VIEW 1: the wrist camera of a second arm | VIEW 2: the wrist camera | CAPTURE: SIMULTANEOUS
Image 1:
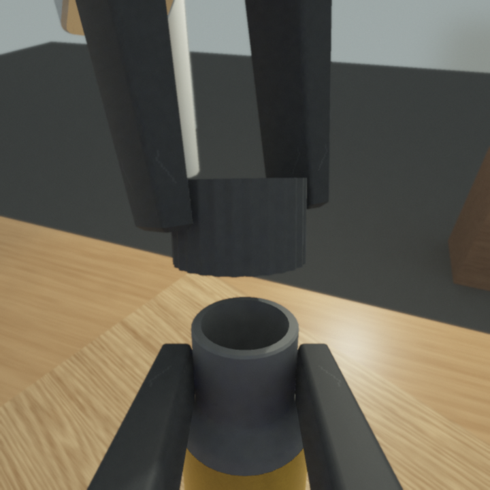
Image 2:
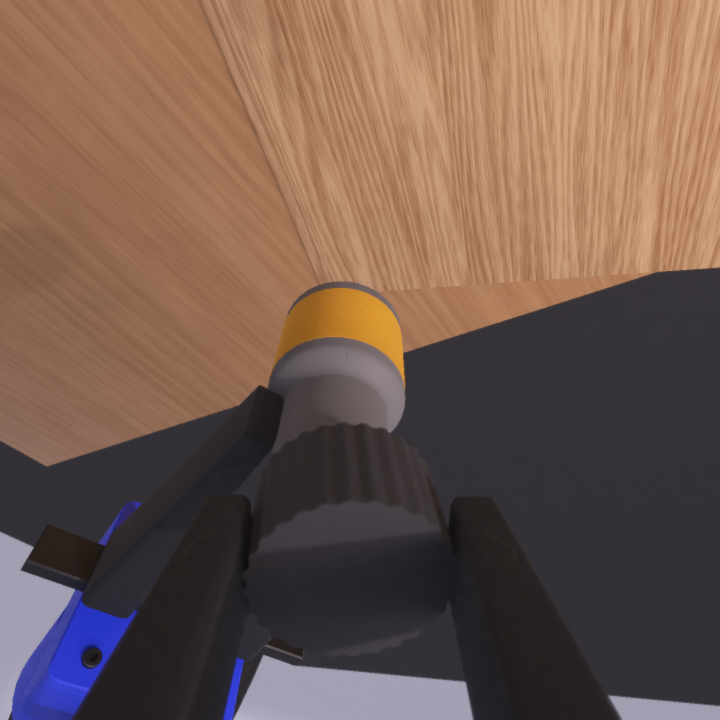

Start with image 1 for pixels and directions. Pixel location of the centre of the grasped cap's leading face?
[239, 260]
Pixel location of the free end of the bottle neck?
[245, 322]
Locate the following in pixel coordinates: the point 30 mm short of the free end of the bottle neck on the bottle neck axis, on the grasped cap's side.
[245, 196]
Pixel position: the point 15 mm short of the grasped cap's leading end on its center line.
[238, 199]
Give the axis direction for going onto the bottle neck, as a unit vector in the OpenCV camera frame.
[0.00, 0.93, 0.36]
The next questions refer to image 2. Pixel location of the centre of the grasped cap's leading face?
[345, 497]
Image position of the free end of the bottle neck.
[328, 478]
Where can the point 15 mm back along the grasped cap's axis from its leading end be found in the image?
[350, 560]
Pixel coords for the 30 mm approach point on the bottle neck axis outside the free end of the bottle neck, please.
[314, 618]
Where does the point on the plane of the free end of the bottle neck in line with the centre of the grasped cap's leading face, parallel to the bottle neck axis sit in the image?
[348, 450]
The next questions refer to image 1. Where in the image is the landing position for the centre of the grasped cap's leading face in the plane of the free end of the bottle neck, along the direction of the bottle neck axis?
[239, 302]
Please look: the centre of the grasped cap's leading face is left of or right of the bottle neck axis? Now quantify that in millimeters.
left, 1.2 mm
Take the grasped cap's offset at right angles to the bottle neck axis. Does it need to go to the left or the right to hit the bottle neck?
right
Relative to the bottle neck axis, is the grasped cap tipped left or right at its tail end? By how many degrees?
left, 1°
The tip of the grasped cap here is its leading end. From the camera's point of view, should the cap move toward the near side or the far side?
Toward the near side.
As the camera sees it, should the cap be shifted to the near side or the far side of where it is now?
the near side
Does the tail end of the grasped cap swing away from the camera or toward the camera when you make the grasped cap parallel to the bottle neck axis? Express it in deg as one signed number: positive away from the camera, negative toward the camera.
-12
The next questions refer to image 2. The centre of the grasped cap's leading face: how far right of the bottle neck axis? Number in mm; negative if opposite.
3.6
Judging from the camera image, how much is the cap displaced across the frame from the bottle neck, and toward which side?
3.6 mm toward the right
